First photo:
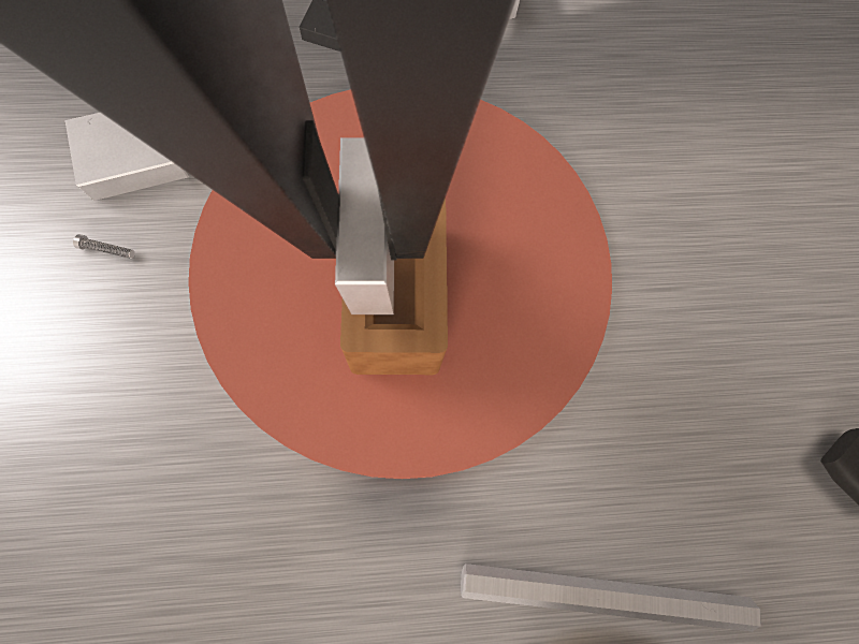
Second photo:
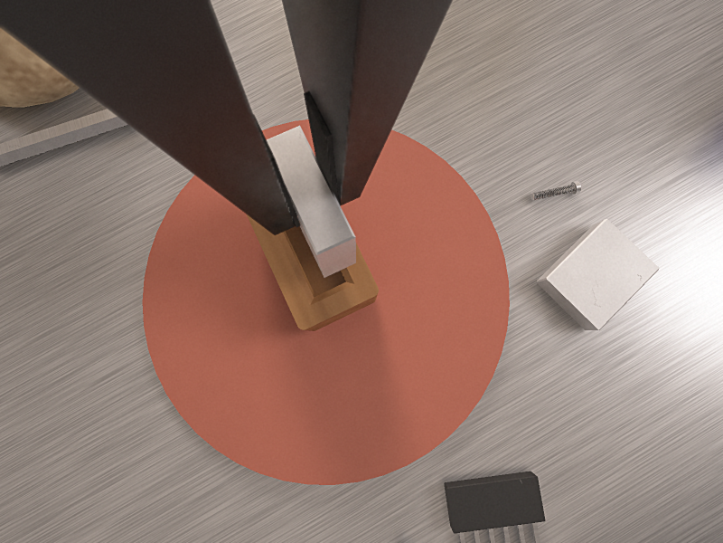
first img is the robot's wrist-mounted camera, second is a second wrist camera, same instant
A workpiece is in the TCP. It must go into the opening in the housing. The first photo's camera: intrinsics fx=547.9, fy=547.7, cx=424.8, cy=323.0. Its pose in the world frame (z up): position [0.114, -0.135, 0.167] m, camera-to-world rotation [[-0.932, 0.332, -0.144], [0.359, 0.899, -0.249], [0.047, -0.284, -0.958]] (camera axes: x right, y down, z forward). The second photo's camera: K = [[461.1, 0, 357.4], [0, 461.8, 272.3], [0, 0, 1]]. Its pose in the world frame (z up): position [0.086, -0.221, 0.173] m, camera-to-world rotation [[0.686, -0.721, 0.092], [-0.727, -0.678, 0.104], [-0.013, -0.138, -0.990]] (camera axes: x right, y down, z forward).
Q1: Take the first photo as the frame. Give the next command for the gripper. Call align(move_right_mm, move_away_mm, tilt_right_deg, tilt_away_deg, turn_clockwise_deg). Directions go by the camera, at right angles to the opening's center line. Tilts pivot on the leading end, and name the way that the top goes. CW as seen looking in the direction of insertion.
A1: align(5.3, 1.0, 3, 4, 0)
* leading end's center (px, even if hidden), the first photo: (374, 252)
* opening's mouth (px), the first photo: (395, 262)
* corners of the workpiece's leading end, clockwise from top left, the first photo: (357, 194), (393, 194), (391, 312), (354, 312)
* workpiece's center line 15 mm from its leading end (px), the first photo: (367, 228)
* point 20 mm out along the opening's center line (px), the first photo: (395, 228)
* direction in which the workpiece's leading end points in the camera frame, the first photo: [0.00, 0.22, 0.98]
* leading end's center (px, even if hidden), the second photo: (317, 222)
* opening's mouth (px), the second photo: (307, 241)
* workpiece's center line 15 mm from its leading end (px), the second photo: (312, 203)
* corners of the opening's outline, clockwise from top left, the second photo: (269, 202), (301, 188), (345, 281), (313, 296)
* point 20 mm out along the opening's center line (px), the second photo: (297, 226)
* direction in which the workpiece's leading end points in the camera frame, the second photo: [0.00, 0.22, 0.98]
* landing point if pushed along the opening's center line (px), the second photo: (320, 230)
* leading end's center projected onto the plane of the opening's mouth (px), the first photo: (375, 267)
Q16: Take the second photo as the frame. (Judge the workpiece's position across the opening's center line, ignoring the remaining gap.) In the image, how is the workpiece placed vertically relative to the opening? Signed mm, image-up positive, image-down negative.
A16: +3.5 mm
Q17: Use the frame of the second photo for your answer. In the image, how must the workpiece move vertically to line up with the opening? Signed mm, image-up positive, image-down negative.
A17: -3.5 mm
